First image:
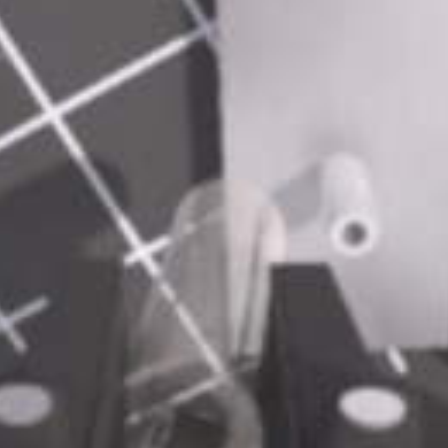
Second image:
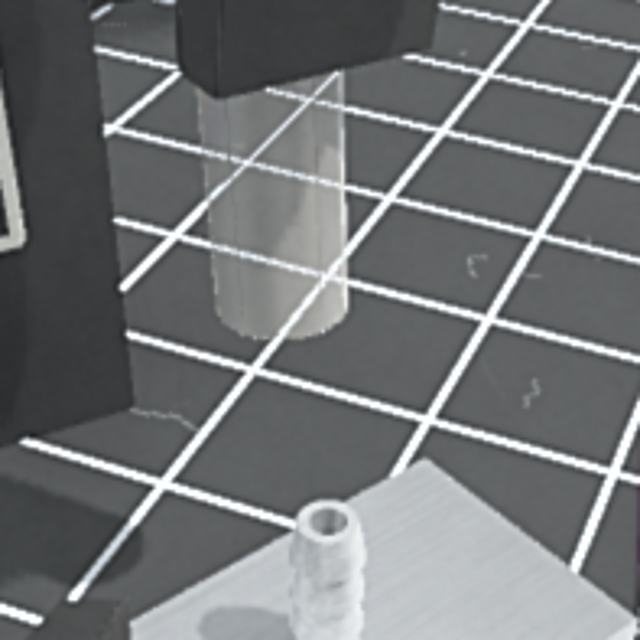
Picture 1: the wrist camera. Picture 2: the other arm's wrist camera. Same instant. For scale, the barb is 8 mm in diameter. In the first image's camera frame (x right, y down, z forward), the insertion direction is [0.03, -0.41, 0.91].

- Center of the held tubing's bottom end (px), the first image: [229, 229]
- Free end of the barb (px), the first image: [353, 234]
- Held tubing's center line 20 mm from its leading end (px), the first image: [212, 303]
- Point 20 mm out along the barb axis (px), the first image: [371, 305]
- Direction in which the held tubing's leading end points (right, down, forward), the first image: [0.14, -0.38, 0.91]
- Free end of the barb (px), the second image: [328, 521]
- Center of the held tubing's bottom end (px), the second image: [282, 308]
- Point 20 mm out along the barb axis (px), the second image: [331, 359]
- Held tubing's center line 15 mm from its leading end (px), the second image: [274, 169]
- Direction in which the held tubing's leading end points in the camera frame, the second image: [-0.02, 0.78, 0.62]
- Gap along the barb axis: 13.1 mm
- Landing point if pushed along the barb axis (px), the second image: [283, 408]
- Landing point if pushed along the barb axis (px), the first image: [228, 187]
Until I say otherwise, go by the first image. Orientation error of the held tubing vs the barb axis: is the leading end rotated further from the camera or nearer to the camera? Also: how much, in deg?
2° further
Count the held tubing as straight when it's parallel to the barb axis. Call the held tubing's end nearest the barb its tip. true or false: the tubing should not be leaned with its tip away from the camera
true
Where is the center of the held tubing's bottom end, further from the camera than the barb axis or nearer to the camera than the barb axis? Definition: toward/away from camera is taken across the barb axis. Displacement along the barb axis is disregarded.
Nearer
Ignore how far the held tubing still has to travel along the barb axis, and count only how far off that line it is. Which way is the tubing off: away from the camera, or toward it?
toward
